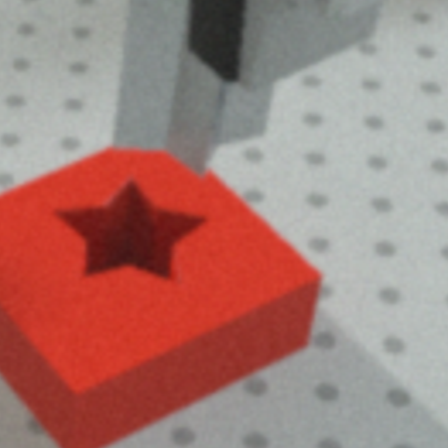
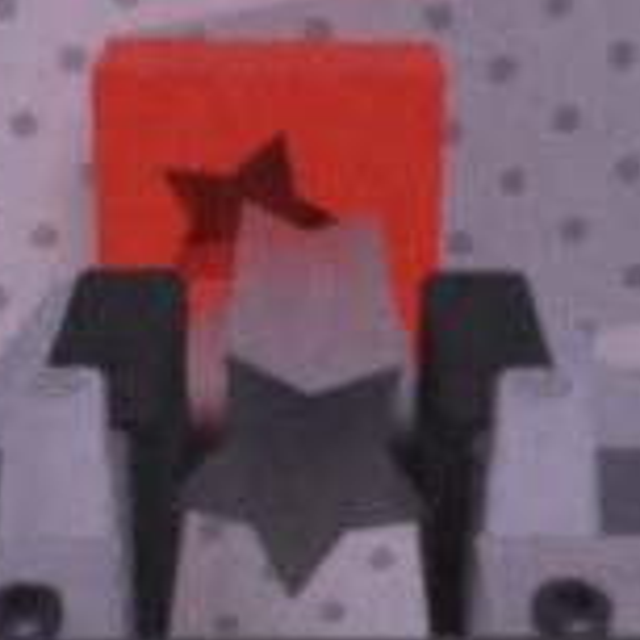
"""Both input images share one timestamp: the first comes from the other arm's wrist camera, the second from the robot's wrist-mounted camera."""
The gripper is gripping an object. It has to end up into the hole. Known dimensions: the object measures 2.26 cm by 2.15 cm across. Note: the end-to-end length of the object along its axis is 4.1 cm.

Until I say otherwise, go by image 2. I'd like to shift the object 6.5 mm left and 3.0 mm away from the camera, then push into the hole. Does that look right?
No. Swing the object's tail end 3° away from the camera, pivoting on its tip. Twist it 22° counterclockwise, as seen from its tail end. Then make that move, and guide it straight in.
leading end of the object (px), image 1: (182, 125)
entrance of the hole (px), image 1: (130, 232)
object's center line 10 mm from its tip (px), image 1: (191, 70)
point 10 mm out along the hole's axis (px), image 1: (133, 185)
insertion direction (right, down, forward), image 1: [0.02, 0.68, 0.73]
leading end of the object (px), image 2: (303, 292)
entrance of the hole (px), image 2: (250, 229)
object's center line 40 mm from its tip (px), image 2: (303, 465)
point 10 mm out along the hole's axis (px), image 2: (246, 260)
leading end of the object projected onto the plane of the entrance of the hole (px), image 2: (304, 208)
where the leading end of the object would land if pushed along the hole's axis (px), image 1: (168, 250)
